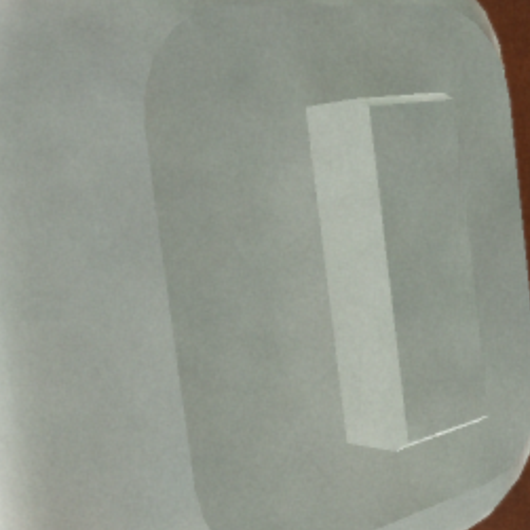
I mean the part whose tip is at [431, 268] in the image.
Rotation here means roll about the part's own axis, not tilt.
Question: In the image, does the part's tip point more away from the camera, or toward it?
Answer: Toward
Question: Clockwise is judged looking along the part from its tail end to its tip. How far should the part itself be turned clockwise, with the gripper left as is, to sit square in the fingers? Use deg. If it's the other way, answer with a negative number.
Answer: -9.1
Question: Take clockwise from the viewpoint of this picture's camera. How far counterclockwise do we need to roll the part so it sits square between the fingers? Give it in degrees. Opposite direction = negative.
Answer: -9.1
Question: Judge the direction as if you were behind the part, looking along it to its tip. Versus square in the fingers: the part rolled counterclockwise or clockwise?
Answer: Clockwise
